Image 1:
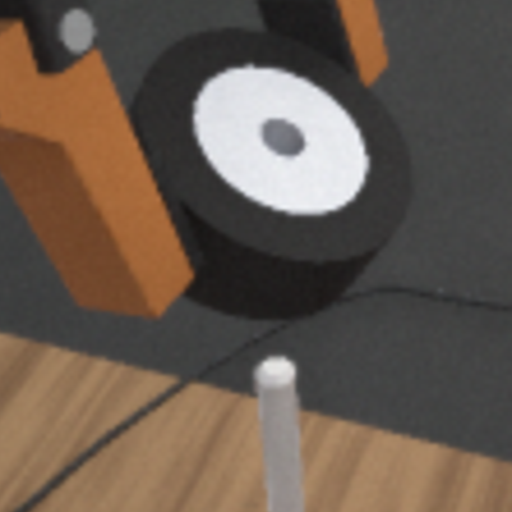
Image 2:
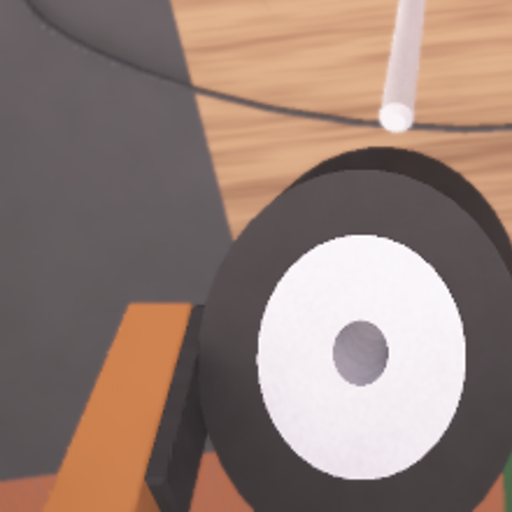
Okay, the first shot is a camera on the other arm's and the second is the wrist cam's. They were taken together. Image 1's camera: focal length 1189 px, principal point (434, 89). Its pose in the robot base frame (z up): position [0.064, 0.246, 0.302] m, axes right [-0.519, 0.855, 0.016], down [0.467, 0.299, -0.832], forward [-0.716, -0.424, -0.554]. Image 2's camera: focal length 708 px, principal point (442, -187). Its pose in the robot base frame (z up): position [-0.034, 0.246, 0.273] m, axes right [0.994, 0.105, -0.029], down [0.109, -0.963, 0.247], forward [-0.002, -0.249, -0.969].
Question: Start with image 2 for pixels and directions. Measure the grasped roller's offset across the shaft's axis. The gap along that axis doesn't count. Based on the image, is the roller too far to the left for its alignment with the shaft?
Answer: No

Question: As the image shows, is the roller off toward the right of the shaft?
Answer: Yes

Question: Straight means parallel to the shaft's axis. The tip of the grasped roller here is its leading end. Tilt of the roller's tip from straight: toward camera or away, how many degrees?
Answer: Away, 29°

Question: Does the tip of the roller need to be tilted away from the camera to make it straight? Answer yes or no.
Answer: no

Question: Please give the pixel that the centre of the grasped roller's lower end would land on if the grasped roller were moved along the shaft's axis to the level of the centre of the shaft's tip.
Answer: (401, 135)

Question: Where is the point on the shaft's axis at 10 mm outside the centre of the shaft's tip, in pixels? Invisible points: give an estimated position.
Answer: (390, 162)

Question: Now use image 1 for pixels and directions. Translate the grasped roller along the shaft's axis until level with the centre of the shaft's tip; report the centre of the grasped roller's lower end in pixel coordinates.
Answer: (255, 365)

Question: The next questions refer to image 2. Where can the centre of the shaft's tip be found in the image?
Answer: (395, 122)

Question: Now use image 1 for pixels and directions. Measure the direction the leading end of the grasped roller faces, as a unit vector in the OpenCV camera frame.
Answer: [-0.48, 0.63, 0.61]

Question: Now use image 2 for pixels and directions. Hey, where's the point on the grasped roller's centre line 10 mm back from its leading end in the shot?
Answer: (368, 332)

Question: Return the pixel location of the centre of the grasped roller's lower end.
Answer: (381, 300)

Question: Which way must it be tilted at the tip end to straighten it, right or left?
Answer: left

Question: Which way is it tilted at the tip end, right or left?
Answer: right

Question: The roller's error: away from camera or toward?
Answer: Away from the camera.

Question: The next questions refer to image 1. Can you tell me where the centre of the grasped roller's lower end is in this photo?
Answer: (240, 202)

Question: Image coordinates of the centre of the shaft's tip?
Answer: (274, 366)

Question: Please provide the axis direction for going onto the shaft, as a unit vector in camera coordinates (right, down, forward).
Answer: [-0.02, 0.83, 0.55]

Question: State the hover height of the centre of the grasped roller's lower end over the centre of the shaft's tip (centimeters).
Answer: 3.31

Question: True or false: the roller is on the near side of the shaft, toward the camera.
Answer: False

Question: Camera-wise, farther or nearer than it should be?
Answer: Farther
